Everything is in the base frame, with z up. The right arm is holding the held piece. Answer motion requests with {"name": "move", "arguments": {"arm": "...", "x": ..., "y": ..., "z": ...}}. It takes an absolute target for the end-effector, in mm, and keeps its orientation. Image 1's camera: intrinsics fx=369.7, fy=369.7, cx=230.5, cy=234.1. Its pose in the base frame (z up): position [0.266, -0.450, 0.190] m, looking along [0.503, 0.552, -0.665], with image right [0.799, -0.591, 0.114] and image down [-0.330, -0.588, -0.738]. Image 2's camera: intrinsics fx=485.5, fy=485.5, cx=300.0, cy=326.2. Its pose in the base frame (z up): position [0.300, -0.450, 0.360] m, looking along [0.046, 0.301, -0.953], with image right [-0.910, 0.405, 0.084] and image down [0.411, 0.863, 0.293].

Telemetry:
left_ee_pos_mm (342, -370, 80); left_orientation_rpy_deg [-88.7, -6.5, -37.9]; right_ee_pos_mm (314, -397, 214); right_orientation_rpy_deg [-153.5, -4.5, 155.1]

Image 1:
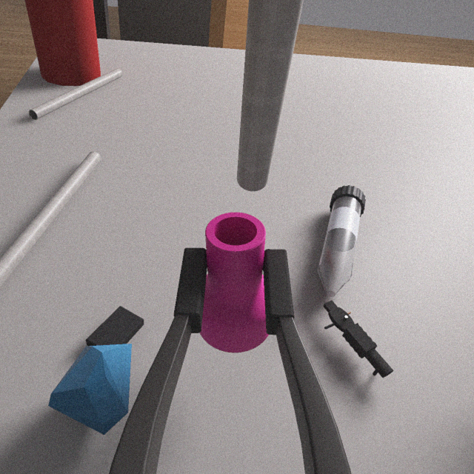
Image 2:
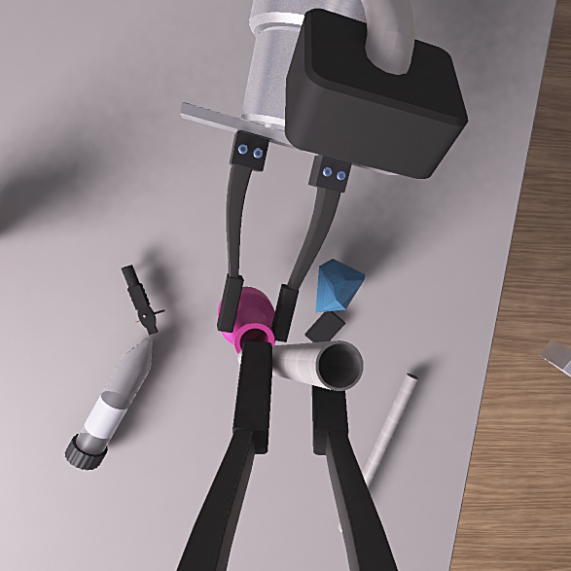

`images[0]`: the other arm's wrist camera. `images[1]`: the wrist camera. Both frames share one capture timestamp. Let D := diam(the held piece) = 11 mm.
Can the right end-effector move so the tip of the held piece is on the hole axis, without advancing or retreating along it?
{"name": "move", "arguments": {"arm": "right", "x": 309, "y": -395, "z": 213}}

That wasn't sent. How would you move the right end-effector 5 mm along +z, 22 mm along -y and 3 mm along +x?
{"name": "move", "arguments": {"arm": "right", "x": 317, "y": -419, "z": 219}}
